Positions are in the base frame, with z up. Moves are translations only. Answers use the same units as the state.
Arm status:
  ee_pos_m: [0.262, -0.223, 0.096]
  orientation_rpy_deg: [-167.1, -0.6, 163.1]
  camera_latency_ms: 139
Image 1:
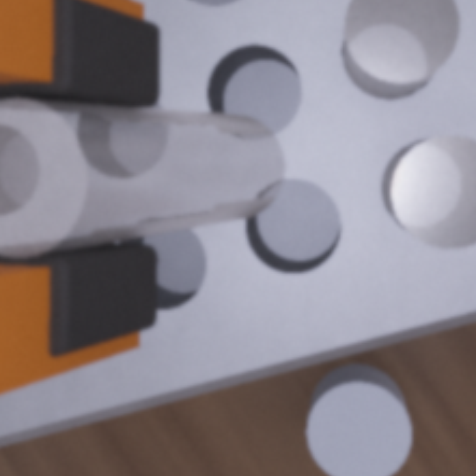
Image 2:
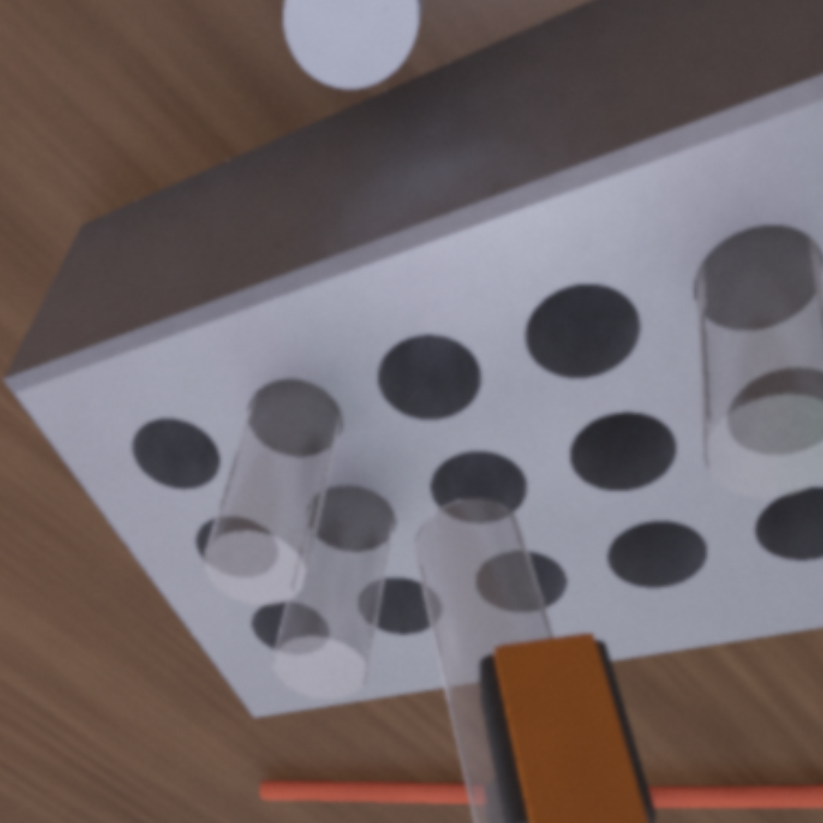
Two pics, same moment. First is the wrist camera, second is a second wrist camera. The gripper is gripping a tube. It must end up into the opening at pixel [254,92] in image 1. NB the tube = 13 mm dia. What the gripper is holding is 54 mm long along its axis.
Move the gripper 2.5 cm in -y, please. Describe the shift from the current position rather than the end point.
[0.000, -0.025, 0.000]
